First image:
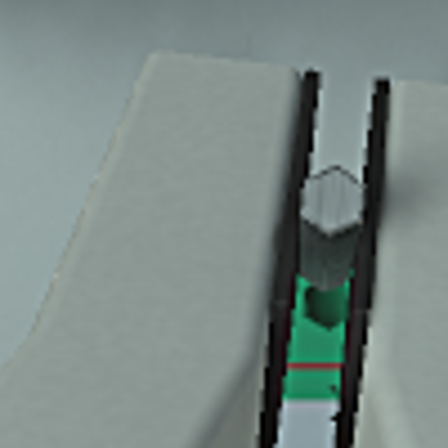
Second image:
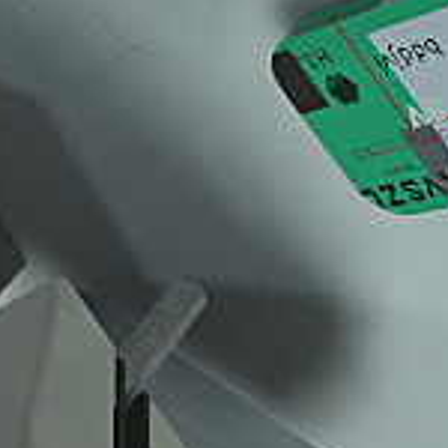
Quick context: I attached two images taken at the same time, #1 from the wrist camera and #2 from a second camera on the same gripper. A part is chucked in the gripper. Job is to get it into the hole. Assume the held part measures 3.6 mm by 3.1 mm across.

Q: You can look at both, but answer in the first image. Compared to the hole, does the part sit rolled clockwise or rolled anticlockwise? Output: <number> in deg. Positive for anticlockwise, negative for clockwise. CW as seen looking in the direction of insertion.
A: -7
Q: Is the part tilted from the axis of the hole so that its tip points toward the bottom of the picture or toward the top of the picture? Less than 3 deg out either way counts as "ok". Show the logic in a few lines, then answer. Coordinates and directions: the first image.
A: Tip at (325, 266)
30 mm back along its center line: (332, 213)
If it were straight, that would be at (332, 213)
The difference has a component of 0.0 px toward the bottom of the picture
At about 18.78 px/mm, that's 0.0 / 18.78 = 0.0 mm
Its back end leans asin(0.0 / 30) = 0° that way
So: ok
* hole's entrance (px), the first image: (329, 302)
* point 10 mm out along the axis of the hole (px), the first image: (330, 292)
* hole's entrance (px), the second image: (341, 89)
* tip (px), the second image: (192, 290)
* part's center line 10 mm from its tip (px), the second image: (131, 368)
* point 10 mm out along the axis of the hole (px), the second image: (295, 148)
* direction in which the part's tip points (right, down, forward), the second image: [0.56, -0.54, 0.63]
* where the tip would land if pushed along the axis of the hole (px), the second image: (344, 94)
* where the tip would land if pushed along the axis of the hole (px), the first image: (321, 301)
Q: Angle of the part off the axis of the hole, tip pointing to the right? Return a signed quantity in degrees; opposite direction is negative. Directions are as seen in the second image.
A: 0
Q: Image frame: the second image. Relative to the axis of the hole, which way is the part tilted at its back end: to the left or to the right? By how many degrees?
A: 0 deg
